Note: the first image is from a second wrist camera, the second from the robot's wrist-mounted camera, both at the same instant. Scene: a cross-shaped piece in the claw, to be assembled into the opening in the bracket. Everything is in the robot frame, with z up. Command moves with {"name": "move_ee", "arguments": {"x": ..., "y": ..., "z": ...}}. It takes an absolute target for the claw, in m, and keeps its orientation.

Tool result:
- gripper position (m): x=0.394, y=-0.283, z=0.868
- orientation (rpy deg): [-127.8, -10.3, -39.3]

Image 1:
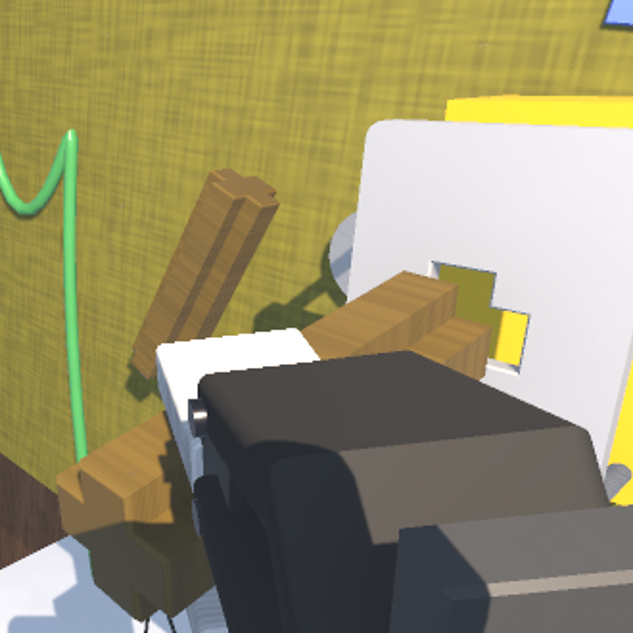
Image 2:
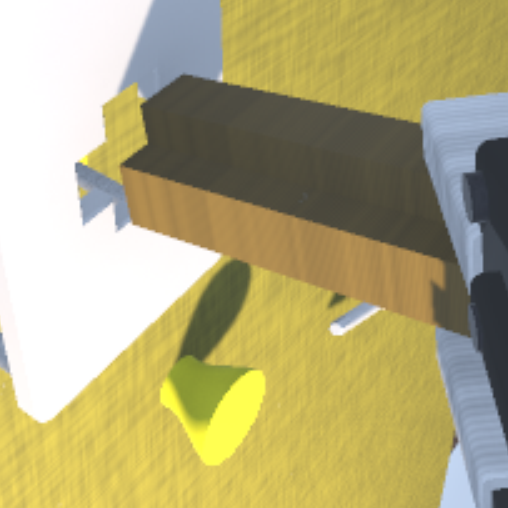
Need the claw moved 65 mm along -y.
{"name": "move_ee", "arguments": {"x": 0.394, "y": -0.348, "z": 0.868}}
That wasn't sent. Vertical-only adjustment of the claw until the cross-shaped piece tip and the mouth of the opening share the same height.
{"name": "move_ee", "arguments": {"x": 0.394, "y": -0.283, "z": 0.863}}
